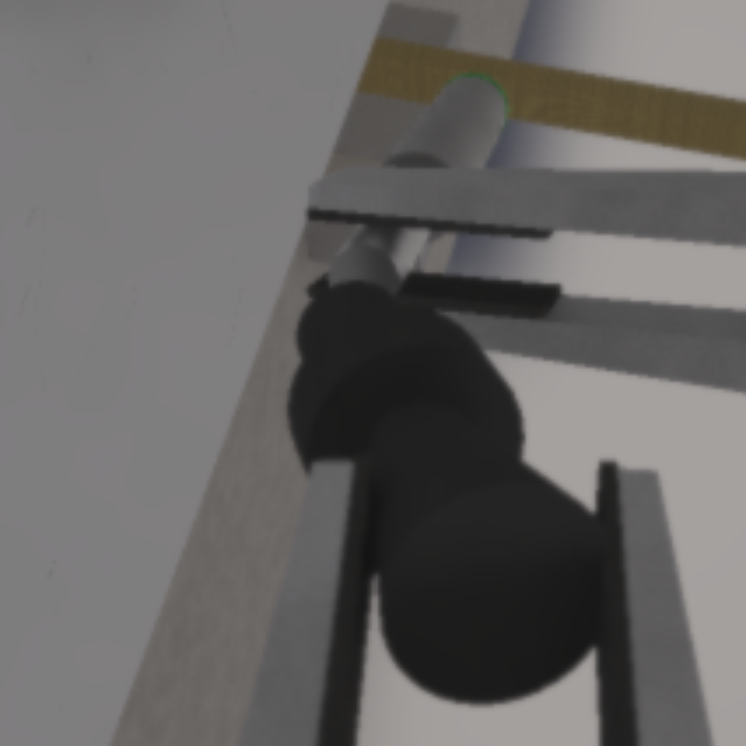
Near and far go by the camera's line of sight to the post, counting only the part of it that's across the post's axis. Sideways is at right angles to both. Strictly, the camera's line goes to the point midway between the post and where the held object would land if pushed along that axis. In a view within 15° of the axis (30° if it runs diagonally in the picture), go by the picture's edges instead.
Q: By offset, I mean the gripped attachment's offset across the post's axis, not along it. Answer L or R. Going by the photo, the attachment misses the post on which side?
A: R
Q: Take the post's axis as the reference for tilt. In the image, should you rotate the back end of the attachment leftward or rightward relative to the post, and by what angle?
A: Leftward, 19°
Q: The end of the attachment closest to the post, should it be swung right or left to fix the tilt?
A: It should be swung right.
